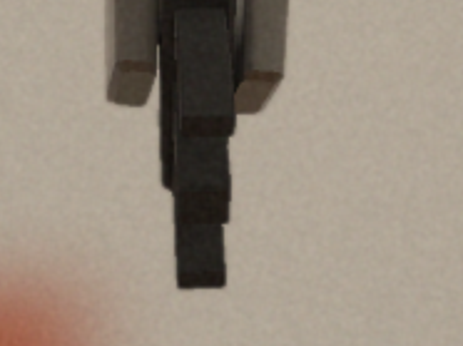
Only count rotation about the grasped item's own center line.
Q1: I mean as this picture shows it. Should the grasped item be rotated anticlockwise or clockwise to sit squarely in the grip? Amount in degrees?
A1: Clockwise, 7 degrees
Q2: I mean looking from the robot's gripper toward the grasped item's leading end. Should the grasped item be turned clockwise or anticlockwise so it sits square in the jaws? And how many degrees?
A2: Anticlockwise, 7 degrees
